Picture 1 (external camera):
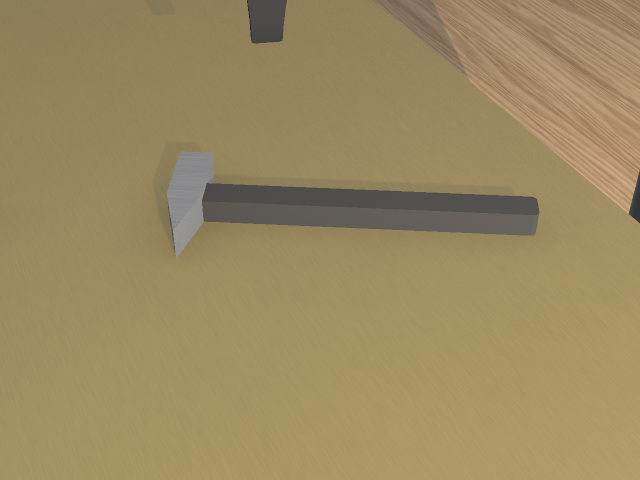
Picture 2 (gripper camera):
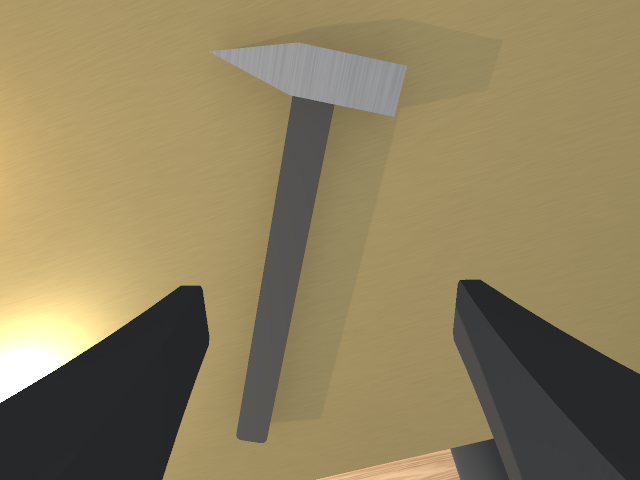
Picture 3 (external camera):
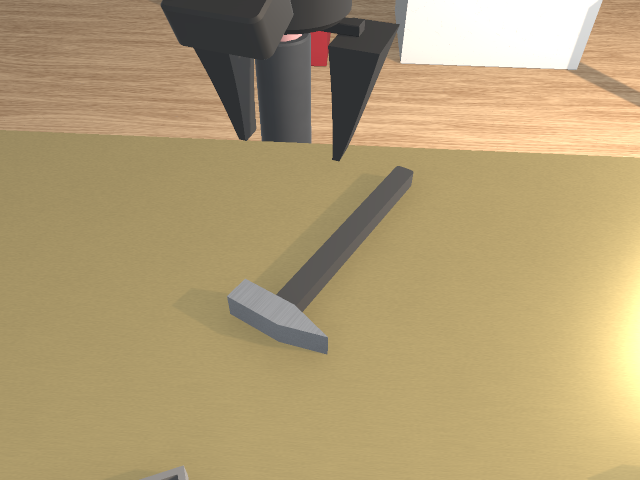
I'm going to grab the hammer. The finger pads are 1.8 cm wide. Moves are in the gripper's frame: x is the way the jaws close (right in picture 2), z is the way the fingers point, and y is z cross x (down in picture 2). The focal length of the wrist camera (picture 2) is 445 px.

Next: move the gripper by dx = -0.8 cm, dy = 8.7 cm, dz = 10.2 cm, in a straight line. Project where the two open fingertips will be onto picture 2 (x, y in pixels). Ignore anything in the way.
[258, 351] and [376, 349]

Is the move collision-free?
Yes.

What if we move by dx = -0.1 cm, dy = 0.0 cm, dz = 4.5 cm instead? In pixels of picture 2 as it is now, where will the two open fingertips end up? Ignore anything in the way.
[233, 245] and [416, 241]

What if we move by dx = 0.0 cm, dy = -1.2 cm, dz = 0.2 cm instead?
[201, 268] and [457, 262]

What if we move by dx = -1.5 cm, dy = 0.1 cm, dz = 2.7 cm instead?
[179, 272] and [382, 268]

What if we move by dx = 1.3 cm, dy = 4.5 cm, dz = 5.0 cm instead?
[283, 344] and [444, 341]

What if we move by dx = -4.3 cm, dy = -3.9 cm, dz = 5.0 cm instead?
[97, 133] and [291, 127]

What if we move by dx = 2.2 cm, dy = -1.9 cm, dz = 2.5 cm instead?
[293, 209] and [514, 203]

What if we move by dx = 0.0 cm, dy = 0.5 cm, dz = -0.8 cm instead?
[201, 348] and [461, 343]

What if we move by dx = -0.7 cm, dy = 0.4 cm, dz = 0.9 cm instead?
[190, 309] and [419, 305]
